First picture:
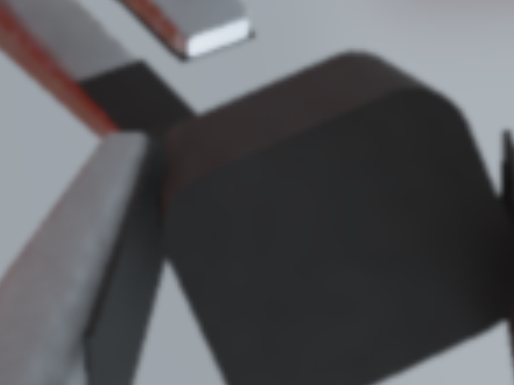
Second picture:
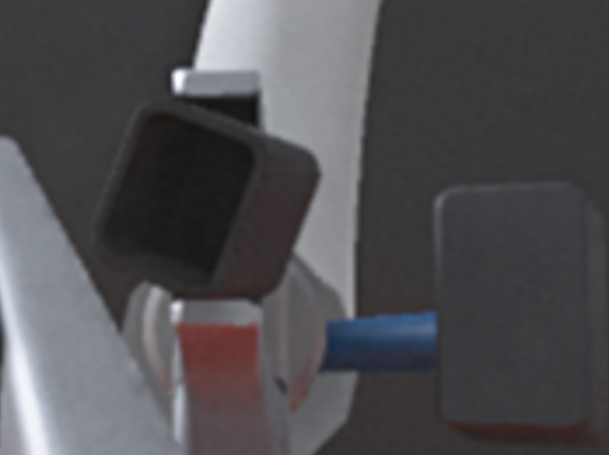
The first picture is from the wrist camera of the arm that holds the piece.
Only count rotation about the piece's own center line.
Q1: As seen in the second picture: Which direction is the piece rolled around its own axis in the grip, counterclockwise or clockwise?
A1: Clockwise
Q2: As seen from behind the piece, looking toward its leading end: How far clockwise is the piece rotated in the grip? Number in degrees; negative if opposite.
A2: -24
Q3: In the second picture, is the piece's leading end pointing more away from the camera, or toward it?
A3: Toward
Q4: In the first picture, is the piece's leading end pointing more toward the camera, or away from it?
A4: Away
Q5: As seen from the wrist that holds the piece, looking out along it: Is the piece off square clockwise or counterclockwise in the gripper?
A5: Counterclockwise
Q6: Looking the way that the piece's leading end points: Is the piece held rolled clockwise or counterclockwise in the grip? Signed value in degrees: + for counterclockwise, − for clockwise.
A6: 24
